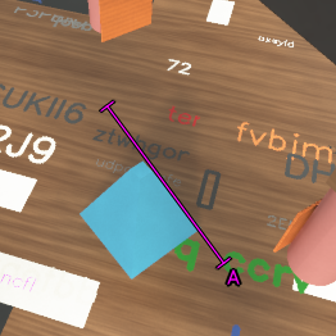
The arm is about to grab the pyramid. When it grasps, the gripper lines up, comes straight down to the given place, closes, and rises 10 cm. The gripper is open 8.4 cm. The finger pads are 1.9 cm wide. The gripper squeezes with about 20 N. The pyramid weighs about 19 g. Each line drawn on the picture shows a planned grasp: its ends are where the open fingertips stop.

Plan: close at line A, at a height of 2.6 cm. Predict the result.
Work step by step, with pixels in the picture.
Open fingertips: (107, 106) and (223, 263)
Way in: clear.
The fingers overlap it by 1.3 cm from their tips.
Width at the pads: 1.6 cm
Once gripped, the pads press on it about 25° from head-on.
Weight: about 19 g
Center of mass: (140, 208), 0.4 cm horizontally from the middle of where it's gripped
The pads can hold that.
Answer: It's held firmly, and lifts cleanly.
